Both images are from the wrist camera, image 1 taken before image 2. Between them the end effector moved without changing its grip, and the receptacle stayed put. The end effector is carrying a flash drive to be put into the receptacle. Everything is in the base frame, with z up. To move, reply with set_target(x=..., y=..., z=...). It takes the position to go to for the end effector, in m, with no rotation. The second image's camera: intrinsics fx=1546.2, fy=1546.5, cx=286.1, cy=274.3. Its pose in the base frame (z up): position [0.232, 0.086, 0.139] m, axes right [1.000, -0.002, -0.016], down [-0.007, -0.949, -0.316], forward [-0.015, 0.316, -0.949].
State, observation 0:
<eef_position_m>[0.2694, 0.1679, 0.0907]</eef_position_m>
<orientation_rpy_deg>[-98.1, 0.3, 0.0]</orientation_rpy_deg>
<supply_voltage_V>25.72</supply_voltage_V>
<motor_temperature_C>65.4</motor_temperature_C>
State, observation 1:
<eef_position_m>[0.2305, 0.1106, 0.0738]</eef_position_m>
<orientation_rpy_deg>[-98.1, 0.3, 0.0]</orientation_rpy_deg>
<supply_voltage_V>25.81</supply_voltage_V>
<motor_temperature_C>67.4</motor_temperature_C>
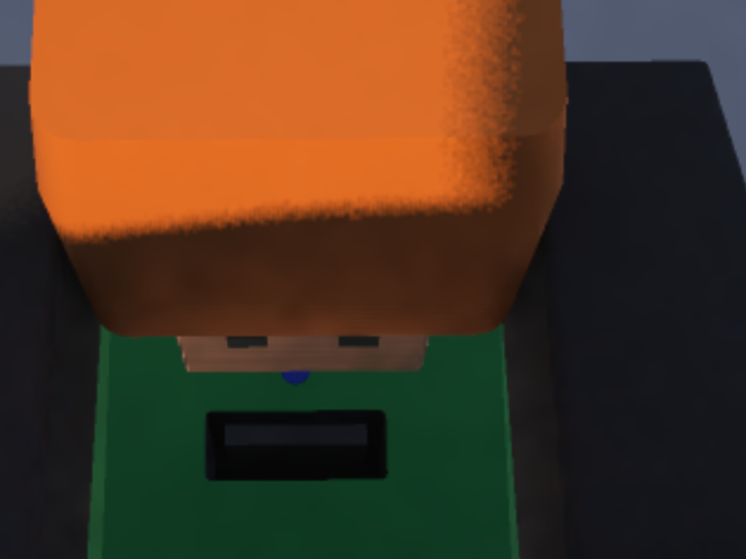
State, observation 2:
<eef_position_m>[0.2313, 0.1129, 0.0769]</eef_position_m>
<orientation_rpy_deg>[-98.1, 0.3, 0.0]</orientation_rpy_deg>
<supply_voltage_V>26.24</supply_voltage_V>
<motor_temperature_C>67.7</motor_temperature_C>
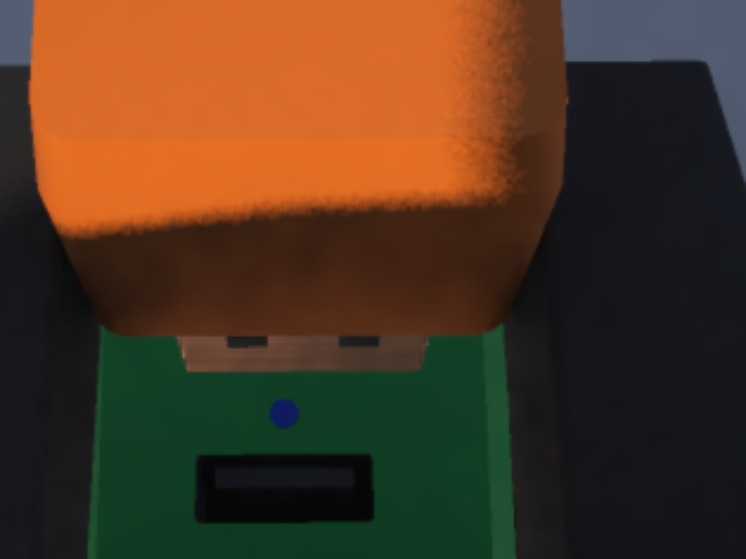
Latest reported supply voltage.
26.24 V
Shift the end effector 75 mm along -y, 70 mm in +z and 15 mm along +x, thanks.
set_target(x=0.2463, y=0.0379, z=0.1469)
